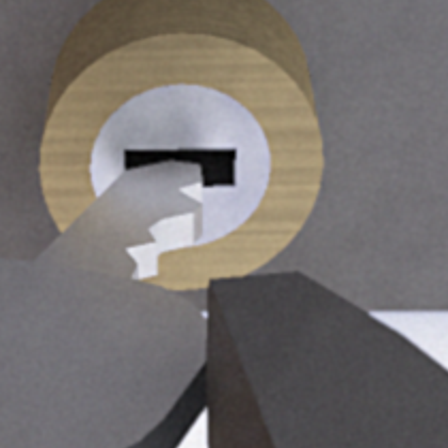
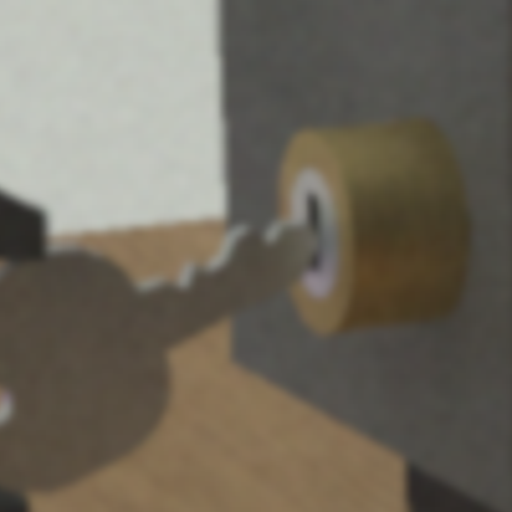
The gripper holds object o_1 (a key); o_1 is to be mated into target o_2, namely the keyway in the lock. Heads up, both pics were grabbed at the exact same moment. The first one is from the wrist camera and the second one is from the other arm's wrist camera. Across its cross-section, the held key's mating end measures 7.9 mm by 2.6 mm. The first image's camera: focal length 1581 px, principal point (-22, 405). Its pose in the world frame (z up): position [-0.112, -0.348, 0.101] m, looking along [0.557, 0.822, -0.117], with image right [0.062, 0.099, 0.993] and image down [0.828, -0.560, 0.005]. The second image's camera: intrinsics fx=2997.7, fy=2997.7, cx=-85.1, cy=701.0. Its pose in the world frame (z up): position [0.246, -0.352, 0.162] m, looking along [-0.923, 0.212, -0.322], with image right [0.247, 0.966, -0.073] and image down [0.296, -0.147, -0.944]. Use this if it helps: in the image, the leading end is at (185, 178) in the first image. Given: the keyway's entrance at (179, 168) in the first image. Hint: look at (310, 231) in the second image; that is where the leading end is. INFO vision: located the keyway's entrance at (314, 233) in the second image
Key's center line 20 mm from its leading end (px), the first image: (80, 292)
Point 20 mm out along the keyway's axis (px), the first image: (181, 296)
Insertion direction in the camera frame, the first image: [0.10, -0.56, 0.82]
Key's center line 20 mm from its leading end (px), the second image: (148, 317)
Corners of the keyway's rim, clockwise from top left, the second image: (307, 191), (318, 195), (321, 275), (310, 270)
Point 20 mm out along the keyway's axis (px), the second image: (138, 254)
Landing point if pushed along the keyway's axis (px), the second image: (316, 230)
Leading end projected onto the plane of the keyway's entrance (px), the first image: (185, 174)
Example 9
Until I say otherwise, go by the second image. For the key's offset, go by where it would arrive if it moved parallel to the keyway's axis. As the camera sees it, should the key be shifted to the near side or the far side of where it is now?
the far side
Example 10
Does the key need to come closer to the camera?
No.
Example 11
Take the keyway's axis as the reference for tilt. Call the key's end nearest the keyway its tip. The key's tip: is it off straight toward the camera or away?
Toward, by 6°.
